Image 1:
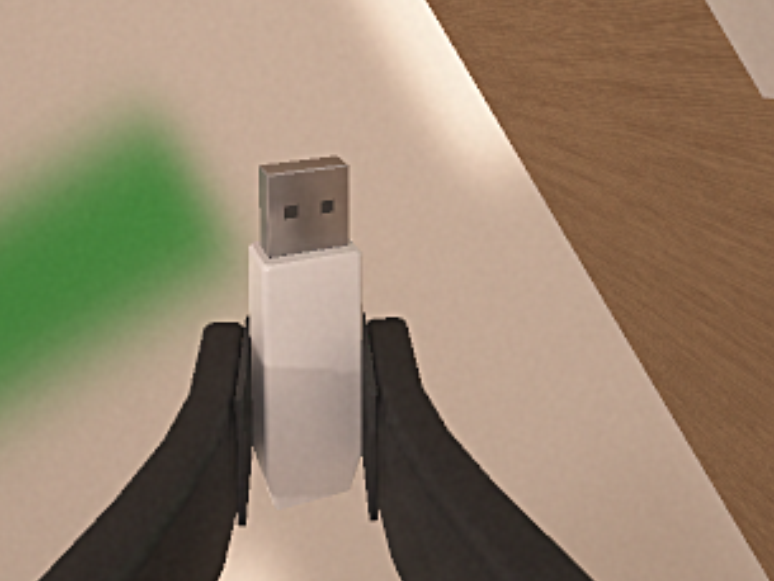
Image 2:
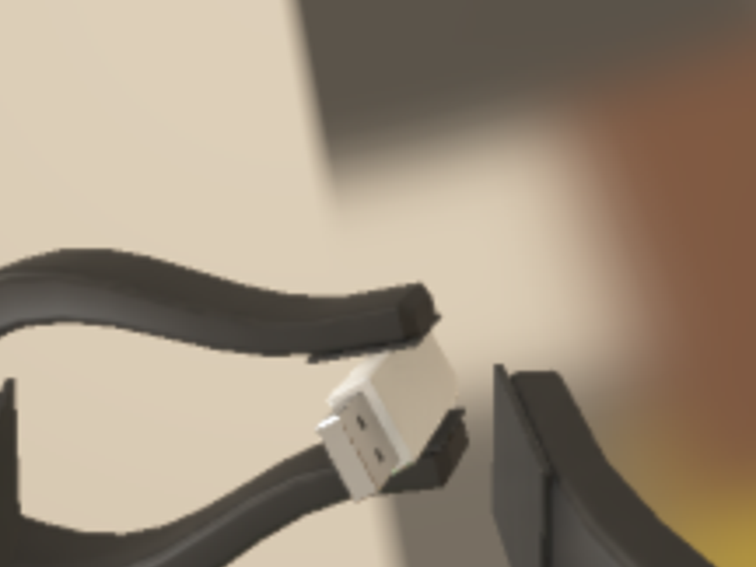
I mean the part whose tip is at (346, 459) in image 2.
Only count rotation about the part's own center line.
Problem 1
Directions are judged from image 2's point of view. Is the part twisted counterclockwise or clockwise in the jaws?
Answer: Counterclockwise
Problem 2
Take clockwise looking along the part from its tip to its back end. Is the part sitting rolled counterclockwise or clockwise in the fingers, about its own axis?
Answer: Counterclockwise
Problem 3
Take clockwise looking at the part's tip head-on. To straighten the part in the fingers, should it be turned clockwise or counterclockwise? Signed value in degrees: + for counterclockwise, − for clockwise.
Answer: -17.8
